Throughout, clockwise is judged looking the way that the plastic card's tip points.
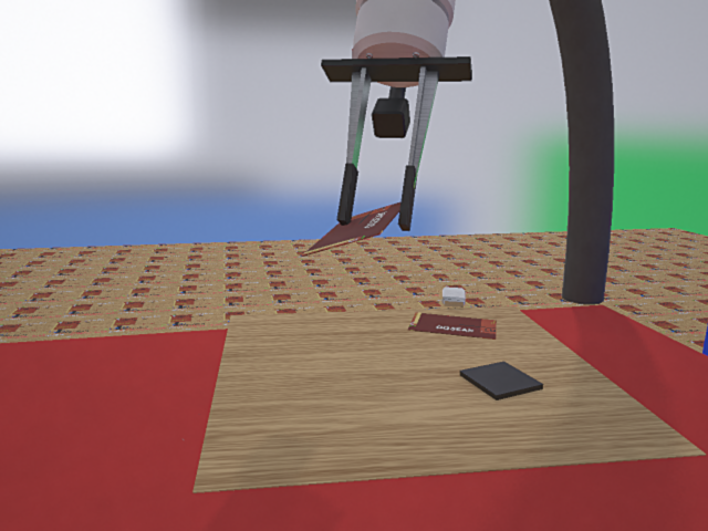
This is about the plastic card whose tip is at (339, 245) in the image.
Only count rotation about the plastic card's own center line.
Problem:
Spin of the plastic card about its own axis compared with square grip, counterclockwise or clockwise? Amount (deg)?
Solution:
clockwise, 19.8 degrees
